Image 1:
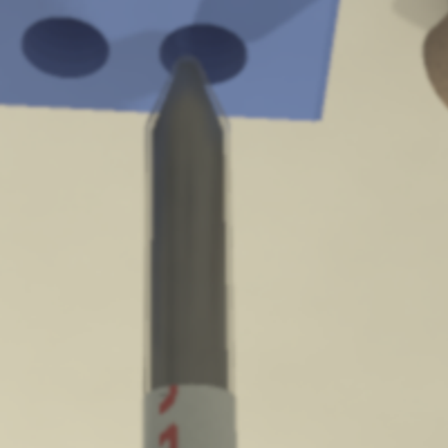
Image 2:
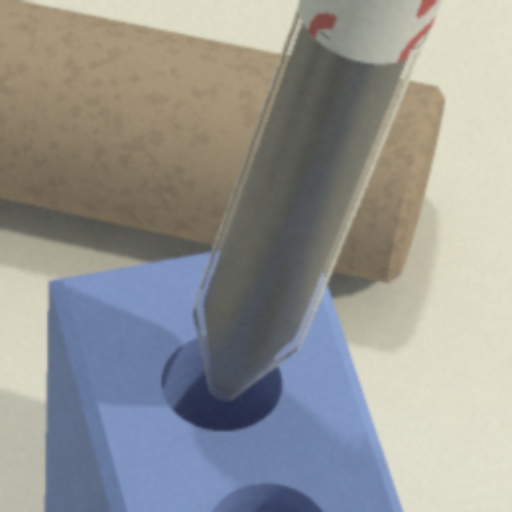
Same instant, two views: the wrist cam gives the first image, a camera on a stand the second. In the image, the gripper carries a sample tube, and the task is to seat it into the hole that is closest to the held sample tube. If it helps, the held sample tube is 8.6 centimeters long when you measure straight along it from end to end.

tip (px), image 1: [187, 60]
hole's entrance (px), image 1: [203, 55]
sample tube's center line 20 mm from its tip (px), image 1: [188, 211]
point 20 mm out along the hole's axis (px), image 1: [196, 184]
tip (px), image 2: [222, 390]
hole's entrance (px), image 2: [221, 382]
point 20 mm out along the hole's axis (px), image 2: [237, 237]
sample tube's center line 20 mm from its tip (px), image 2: [283, 228]
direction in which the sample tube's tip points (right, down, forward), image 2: [-0.14, 0.56, 0.82]
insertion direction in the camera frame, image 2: [0.05, 0.49, 0.87]
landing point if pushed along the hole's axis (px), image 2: [221, 399]
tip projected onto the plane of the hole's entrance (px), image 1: [187, 51]

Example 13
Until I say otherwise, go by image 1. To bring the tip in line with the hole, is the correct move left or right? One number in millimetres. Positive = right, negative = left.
1.9

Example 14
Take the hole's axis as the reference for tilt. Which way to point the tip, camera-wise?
Away from the camera.

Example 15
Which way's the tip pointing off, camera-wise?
Toward the camera.

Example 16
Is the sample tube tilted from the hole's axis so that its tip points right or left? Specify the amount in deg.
3° left

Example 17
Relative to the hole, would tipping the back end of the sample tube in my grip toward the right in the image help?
No

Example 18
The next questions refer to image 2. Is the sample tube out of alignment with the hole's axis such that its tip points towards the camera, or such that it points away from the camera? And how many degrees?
7° towards

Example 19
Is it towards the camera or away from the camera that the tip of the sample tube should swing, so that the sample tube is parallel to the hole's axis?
away
